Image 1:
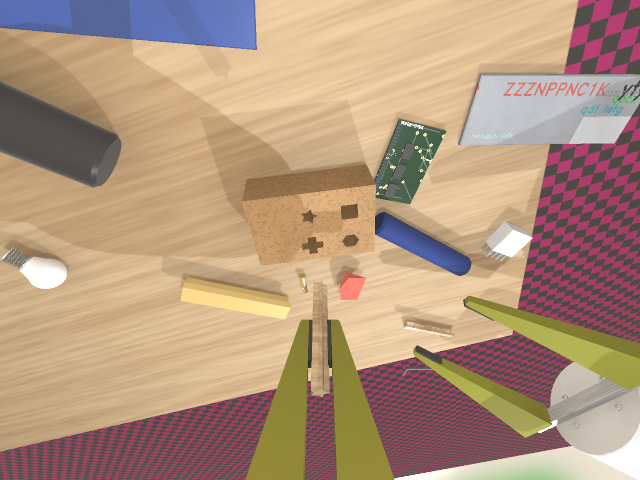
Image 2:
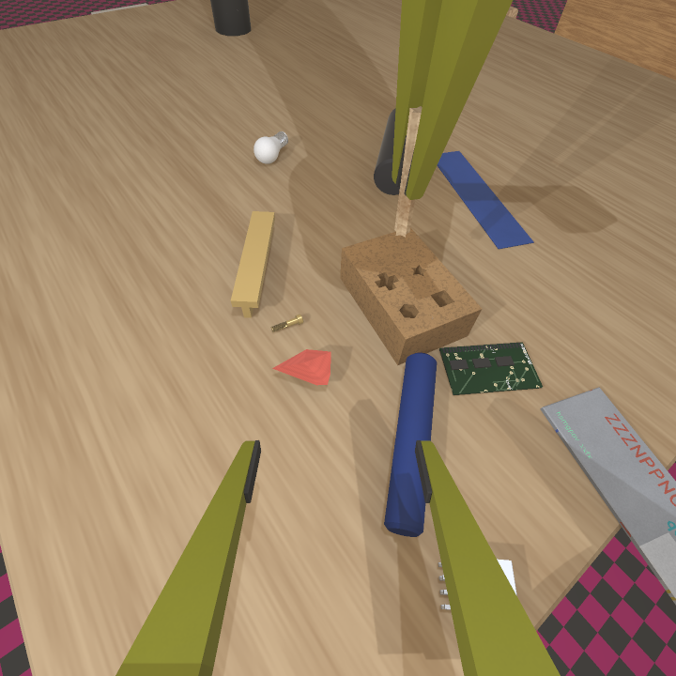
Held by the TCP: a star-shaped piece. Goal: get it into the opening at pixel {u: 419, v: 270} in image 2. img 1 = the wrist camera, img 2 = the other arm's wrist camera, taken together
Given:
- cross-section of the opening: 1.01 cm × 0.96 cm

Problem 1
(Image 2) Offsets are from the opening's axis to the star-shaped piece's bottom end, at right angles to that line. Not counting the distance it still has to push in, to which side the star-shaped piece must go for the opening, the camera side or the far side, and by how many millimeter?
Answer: To the far side, 15 mm.
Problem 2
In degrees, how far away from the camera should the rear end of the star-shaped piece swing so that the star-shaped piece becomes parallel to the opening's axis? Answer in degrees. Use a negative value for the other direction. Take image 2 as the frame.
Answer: -4
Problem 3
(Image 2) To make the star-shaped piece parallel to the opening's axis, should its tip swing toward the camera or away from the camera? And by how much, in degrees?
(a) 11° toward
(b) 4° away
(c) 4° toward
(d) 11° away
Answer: b
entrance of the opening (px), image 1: x=308, y=217
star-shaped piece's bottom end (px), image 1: x=319, y=285
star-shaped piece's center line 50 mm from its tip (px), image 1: x=319, y=372
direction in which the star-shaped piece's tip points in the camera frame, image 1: [0.00, -0.63, 0.77]
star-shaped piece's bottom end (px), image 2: x=401, y=232
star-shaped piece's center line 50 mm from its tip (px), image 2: x=416, y=132
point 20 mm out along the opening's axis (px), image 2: x=426, y=245
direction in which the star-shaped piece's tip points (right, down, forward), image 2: [0.00, 0.63, 0.77]
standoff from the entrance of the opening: 37 mm
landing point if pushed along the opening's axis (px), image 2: x=391, y=282
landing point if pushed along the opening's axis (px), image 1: x=314, y=242
